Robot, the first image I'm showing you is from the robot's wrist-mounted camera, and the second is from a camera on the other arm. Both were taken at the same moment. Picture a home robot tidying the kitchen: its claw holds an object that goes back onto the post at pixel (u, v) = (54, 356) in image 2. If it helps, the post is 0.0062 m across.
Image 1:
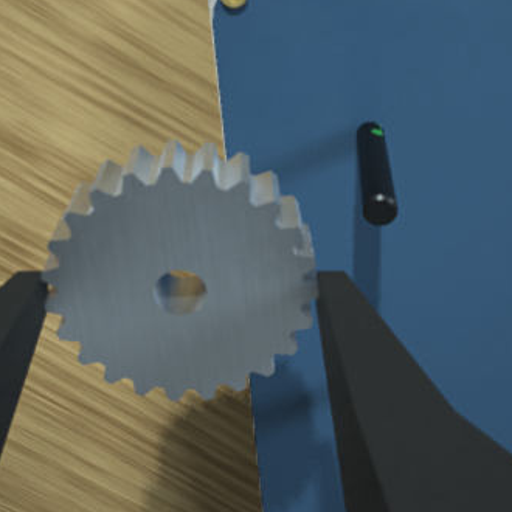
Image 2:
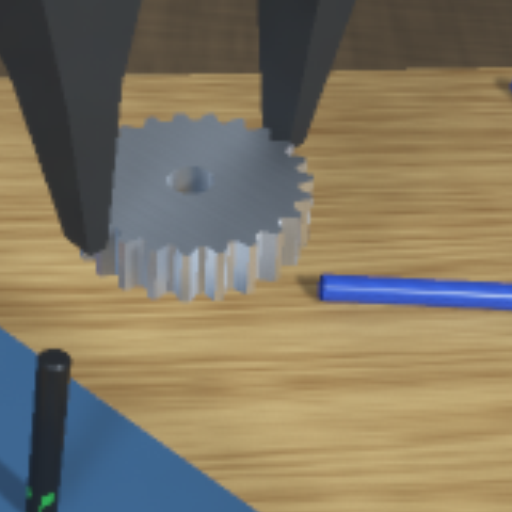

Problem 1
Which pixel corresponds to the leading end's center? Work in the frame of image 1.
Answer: [184, 256]
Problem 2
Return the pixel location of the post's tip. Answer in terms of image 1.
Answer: [380, 212]
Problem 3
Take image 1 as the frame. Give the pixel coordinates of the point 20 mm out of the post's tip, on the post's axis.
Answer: [388, 273]
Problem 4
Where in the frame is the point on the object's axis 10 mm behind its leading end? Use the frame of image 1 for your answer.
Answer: [180, 291]
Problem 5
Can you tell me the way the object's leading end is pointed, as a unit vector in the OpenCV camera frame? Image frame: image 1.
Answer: [0.00, -0.40, 0.92]
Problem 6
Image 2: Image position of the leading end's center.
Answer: [189, 227]
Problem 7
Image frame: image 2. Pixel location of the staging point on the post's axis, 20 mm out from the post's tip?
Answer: [62, 263]
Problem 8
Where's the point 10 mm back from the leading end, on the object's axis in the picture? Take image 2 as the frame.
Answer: [190, 182]
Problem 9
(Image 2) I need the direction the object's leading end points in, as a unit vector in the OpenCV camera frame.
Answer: [0.09, 0.73, 0.68]
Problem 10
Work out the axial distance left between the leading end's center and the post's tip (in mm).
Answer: 14
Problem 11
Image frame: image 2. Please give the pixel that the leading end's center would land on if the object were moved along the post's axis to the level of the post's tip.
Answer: [180, 288]
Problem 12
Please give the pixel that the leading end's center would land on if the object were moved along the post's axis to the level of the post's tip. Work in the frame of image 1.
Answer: [198, 218]
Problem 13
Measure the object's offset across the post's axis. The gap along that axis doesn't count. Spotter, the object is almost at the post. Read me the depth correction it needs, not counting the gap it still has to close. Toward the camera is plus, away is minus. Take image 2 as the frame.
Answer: +25 mm
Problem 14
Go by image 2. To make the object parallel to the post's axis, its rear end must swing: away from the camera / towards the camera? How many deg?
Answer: 5° away
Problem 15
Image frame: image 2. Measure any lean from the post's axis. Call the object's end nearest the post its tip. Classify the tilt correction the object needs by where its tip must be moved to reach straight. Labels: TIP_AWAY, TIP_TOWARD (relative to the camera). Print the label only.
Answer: TIP_TOWARD
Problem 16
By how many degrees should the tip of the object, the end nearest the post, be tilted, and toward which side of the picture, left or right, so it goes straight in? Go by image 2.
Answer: 5° to the left
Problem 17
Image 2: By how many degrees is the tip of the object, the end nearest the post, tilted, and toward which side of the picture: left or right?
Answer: 5° to the right
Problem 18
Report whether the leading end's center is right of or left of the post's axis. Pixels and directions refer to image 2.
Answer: right
